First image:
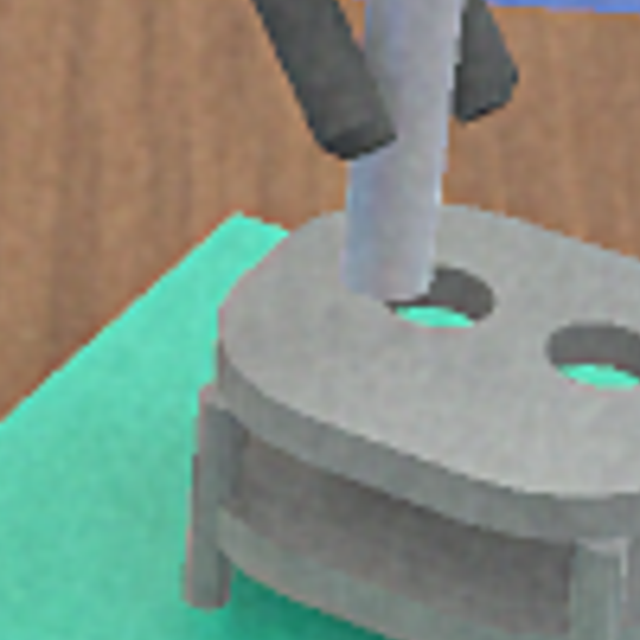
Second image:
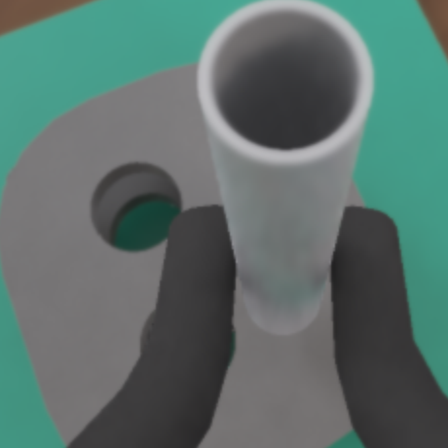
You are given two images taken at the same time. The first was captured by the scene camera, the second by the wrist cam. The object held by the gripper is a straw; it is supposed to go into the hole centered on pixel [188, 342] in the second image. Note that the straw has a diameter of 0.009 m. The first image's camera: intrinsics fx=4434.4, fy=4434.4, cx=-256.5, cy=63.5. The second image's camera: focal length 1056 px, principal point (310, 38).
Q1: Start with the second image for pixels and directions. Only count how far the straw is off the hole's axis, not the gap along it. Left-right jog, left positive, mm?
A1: 11 mm
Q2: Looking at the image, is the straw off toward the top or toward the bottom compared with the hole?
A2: It's off toward the top of the image.
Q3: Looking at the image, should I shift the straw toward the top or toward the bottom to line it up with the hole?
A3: Shift it toward the bottom of the image.
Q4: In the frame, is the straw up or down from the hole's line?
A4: It's up from the line in the frame.
